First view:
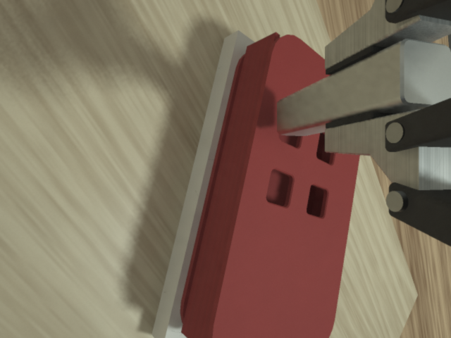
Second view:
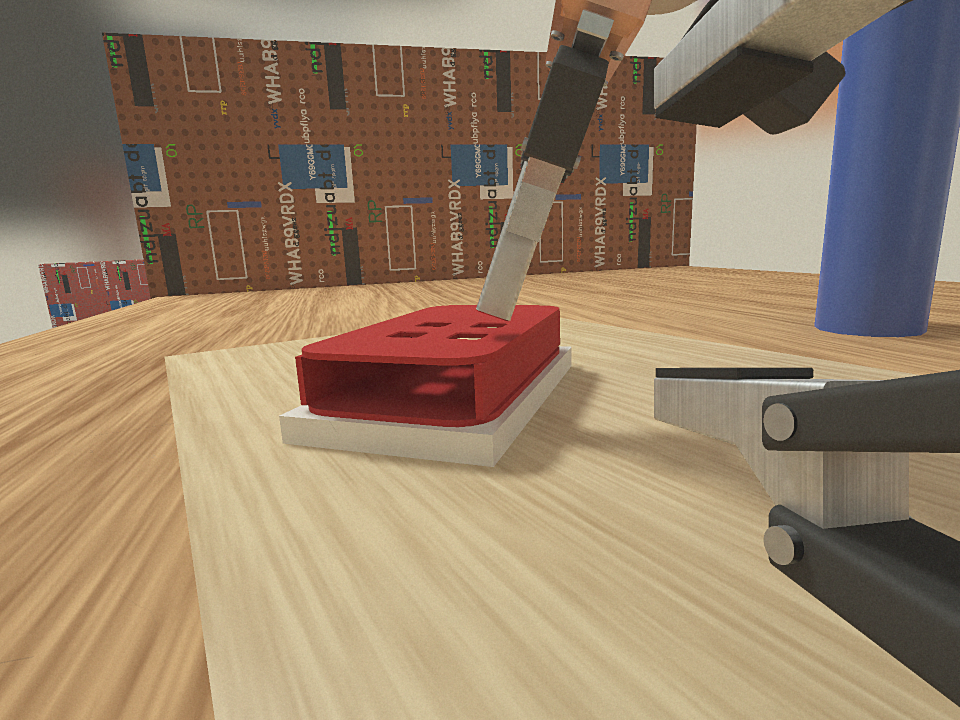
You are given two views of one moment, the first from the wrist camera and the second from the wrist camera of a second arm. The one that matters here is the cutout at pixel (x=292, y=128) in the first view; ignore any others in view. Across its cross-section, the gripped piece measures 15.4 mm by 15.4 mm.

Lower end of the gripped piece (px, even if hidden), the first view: [292, 118]
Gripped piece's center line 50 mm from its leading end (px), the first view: [382, 88]
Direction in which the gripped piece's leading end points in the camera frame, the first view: [-0.28, 0.00, 0.96]
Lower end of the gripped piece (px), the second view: [493, 313]
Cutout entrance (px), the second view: [468, 335]
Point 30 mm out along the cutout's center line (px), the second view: [465, 267]
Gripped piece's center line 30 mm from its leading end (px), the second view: [515, 247]
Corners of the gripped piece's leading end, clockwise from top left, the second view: [478, 306], [508, 316], [508, 321], [476, 310]
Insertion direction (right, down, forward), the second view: [0.04, 0.97, 0.24]
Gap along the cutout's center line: 9.7 mm
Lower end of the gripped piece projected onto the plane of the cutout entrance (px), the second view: [493, 335]
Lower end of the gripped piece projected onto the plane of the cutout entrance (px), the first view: [275, 120]
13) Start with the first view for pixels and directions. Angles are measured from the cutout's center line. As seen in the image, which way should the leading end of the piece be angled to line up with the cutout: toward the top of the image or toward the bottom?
top
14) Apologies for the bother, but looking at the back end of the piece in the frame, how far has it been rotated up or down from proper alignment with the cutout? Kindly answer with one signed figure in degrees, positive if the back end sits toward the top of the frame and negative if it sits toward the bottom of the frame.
+4°
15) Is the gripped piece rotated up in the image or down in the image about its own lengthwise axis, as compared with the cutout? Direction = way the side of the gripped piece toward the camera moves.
Down
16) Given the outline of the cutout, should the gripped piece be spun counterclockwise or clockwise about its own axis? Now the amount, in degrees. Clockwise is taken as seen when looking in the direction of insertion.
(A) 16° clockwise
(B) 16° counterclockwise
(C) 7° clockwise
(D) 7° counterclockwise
A
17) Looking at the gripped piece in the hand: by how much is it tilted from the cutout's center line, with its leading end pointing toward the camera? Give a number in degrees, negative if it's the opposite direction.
-20
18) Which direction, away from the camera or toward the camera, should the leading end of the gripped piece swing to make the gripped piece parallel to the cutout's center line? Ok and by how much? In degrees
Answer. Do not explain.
Toward, 20°
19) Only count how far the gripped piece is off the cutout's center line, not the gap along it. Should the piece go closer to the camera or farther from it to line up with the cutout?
Farther
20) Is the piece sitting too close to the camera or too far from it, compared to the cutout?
Too close
